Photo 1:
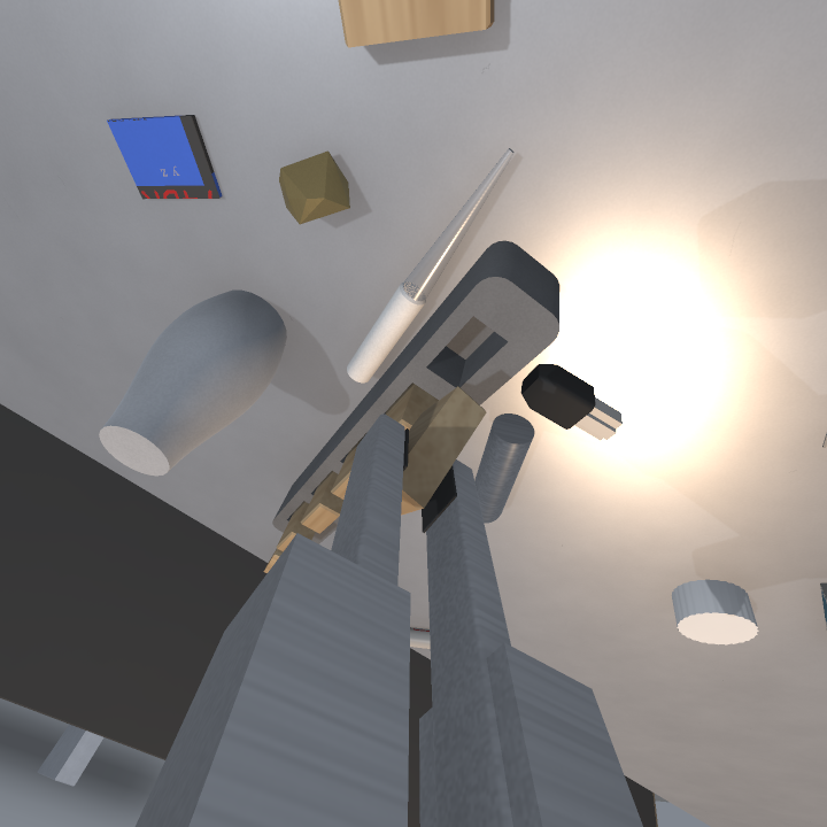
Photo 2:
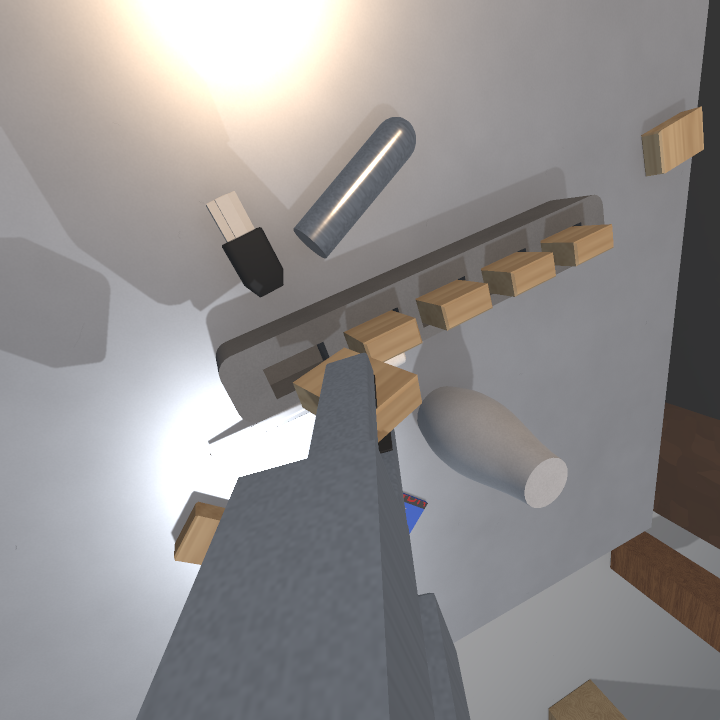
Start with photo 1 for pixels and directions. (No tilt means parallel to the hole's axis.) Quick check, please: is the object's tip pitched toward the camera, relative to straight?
Yes
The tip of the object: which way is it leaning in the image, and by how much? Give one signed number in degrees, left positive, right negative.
-17°
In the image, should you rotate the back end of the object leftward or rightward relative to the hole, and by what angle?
Rightward, 17°
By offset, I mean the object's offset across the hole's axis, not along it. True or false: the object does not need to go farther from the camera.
True
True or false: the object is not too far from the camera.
False
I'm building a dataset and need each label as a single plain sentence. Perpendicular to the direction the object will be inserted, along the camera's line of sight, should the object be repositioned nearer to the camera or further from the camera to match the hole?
It should be repositioned nearer to the camera.
